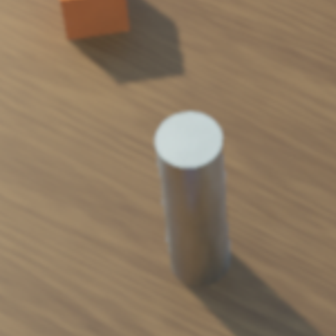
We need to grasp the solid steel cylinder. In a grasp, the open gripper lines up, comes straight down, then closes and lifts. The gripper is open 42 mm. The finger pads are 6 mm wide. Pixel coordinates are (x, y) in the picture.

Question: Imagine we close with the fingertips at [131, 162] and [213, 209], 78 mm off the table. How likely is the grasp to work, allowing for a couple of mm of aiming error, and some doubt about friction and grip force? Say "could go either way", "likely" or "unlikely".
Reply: unlikely
